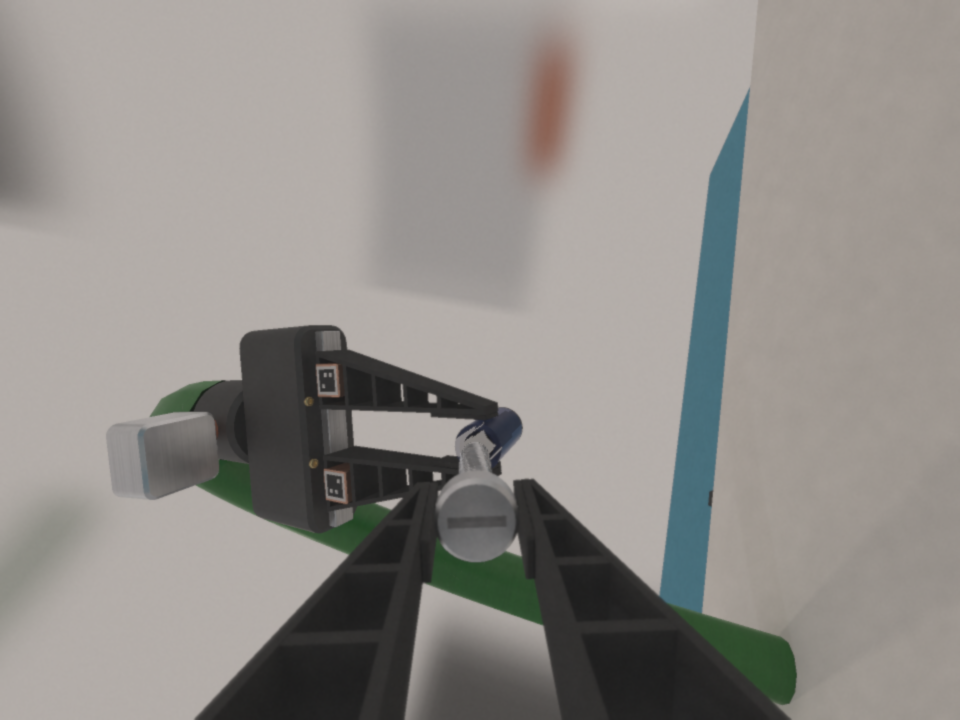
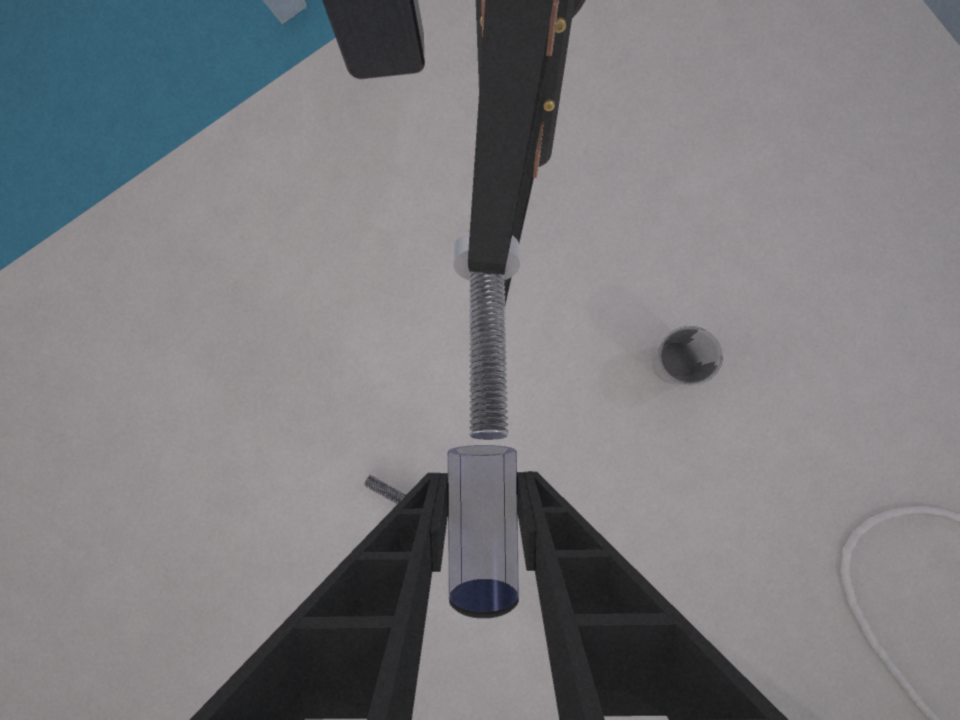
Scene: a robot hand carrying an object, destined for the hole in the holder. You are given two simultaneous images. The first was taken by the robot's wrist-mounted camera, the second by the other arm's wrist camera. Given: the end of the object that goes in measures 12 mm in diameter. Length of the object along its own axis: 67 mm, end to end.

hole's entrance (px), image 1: (477, 447)
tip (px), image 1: (474, 455)
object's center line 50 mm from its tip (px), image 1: (476, 499)
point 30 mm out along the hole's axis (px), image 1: (452, 468)
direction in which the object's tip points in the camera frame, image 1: [-0.02, -0.06, 1.00]
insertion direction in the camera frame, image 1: [0.30, -0.07, 0.95]
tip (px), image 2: (489, 436)
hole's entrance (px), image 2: (481, 450)
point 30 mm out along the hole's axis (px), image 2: (480, 349)
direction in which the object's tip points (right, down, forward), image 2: [0.01, 0.94, -0.34]
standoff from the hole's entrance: 4.0 mm
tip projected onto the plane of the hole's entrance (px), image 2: (489, 449)
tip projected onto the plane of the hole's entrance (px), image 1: (477, 453)
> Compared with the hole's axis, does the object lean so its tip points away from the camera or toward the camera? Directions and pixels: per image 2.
toward
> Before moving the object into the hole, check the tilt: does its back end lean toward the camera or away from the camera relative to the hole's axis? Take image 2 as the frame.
away
